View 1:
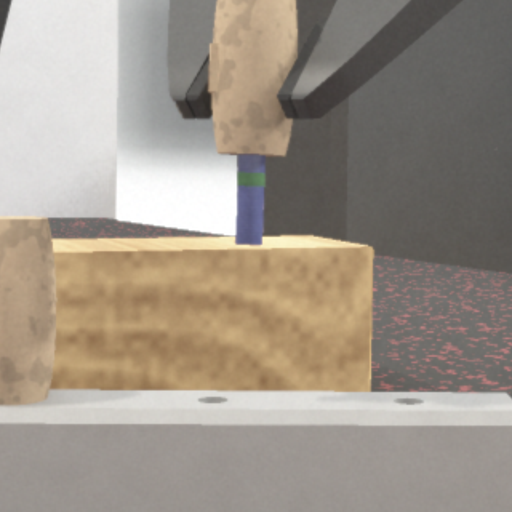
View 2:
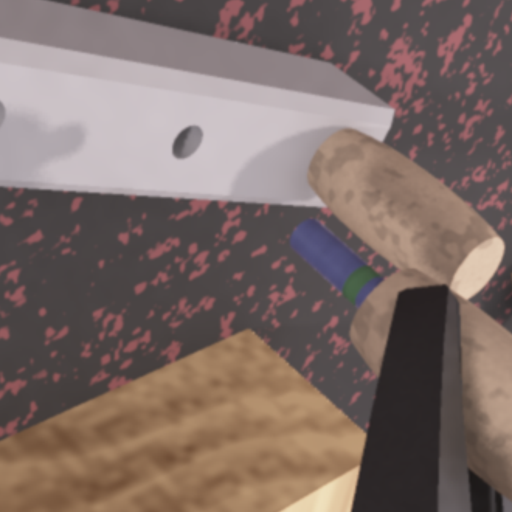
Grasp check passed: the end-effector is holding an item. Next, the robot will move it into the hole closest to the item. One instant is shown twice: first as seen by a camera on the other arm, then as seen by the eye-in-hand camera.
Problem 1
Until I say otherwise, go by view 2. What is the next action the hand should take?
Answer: Swing the item's tail end 2.1 deg toward the top of the picture, pivoting on its leading end. Shift the item 5.4 mm to the far side. Then slide it straight in.
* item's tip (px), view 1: [248, 244]
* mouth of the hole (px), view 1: [212, 399]
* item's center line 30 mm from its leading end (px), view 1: [255, 26]
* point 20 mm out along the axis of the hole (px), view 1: [214, 259]
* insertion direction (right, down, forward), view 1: [-0.02, 1.00, 0.07]
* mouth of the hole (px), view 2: [187, 142]
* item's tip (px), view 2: [304, 233]
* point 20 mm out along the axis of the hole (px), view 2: [307, 241]
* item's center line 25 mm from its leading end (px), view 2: [479, 391]
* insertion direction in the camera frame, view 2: [-0.68, -0.58, 0.45]
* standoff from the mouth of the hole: 22.3 mm
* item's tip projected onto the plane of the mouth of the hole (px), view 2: [166, 119]
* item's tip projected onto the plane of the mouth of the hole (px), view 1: [246, 403]

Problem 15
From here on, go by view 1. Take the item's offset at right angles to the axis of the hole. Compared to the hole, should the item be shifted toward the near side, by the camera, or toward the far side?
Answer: Toward the far side, 2.6 mm.
